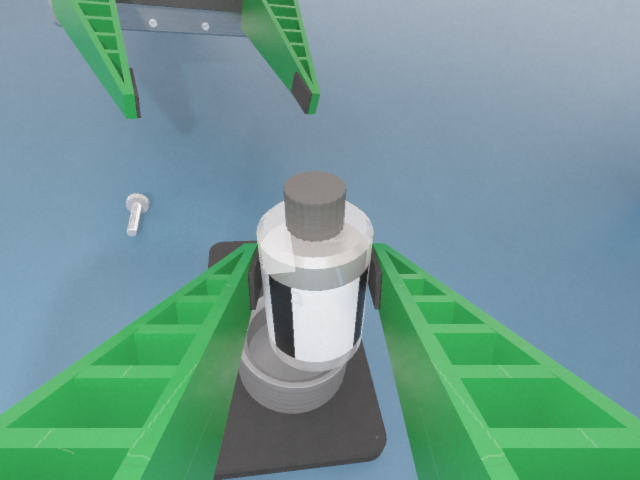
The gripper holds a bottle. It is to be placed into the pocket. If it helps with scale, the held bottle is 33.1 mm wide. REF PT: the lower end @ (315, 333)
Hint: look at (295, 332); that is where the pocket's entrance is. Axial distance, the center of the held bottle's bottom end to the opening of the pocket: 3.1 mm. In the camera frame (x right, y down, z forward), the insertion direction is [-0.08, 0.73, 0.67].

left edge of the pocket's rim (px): (247, 326)
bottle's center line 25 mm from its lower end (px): (315, 285)
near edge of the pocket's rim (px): (288, 376)
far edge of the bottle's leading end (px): (318, 303)
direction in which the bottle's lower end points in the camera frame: [0.00, 0.77, 0.63]
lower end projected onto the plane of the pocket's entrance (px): (314, 338)
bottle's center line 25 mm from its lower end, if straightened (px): (321, 289)
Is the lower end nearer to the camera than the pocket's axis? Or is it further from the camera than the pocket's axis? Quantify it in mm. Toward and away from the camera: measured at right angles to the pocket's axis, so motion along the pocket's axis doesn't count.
1.6 mm nearer
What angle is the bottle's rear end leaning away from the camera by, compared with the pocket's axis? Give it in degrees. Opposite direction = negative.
3
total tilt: 6°
